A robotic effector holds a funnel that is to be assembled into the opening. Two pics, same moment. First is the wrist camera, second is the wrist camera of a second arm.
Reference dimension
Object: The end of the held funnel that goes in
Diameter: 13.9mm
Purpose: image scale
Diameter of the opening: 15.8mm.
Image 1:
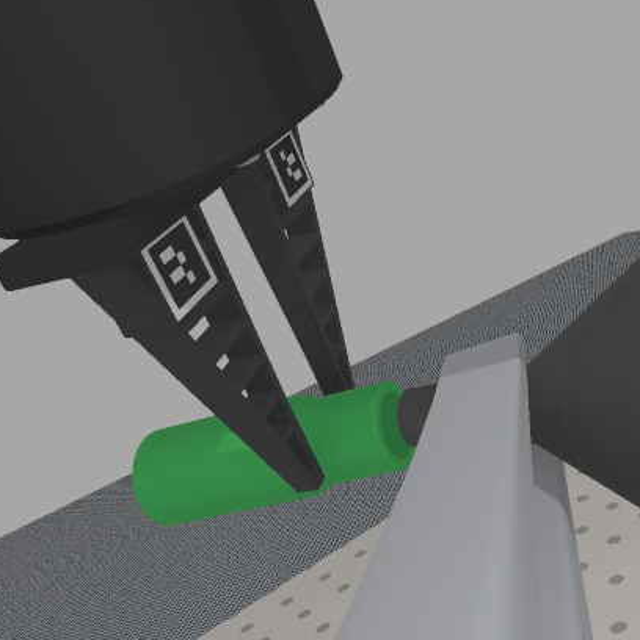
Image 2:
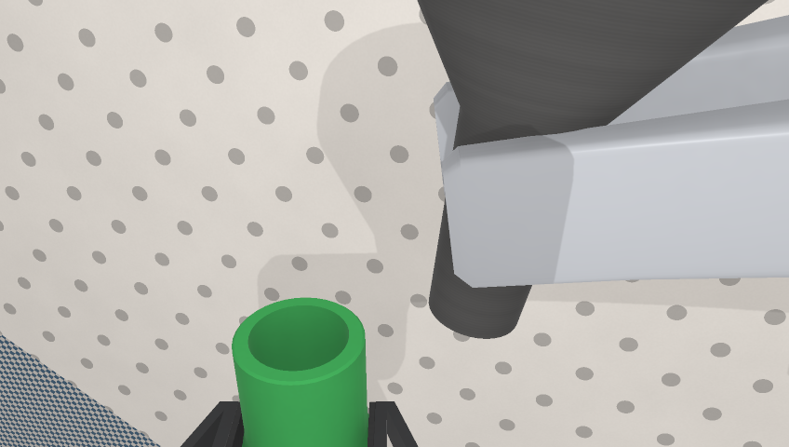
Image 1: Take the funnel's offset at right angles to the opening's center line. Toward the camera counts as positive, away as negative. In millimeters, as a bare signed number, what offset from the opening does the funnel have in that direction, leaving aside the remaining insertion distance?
29.9
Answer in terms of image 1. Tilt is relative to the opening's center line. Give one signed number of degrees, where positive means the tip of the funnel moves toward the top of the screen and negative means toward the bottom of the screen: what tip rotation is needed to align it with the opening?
-5
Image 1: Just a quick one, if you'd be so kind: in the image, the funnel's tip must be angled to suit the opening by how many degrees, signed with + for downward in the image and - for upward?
+5°
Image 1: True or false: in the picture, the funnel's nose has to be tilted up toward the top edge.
False
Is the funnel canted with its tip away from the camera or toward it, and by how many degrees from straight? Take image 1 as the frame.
Tip away from the camera, 7°
